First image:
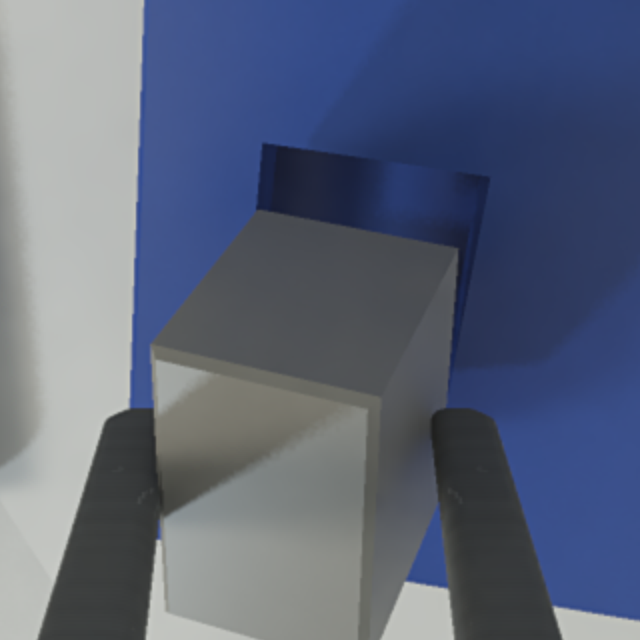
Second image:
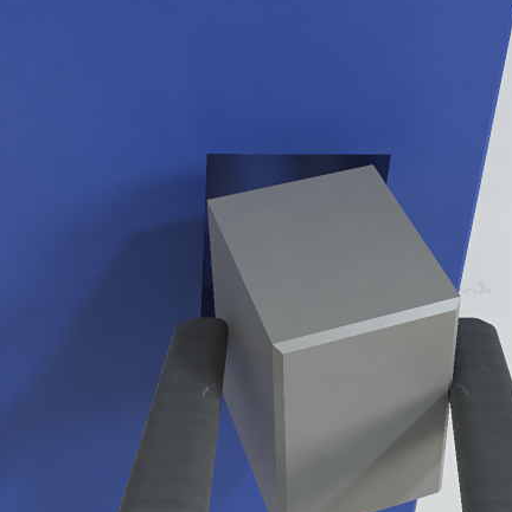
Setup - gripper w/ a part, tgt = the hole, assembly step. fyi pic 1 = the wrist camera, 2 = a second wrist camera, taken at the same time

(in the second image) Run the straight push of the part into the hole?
Not yet. Tilt the part's back end 12° left and 3° toward the camera, pivoting on its leading end. Turn it 5° clockwise, as seen from its back end. Shift the part 2.6 mm away from the camera. Then push it straight in.

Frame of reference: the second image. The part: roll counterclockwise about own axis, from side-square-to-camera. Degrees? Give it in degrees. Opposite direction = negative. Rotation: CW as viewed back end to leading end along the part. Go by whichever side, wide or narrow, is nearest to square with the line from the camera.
-19

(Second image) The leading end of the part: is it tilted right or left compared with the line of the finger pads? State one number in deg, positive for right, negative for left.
-20
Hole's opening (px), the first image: [356, 297]
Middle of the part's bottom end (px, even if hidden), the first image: [354, 355]
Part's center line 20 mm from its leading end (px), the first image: [279, 486]
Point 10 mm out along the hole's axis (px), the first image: [345, 359]
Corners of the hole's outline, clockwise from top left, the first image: [262, 142], [490, 176], [440, 435], [238, 402]
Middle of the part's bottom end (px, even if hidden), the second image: [291, 277]
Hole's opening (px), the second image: [290, 261]
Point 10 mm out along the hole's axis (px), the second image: [299, 315]
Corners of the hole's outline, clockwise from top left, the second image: [206, 153], [390, 154], [362, 353], [199, 357]
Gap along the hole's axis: 6.1 mm
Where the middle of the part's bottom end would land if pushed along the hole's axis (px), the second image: [286, 245]
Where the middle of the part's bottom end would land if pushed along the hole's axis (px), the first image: [360, 318]
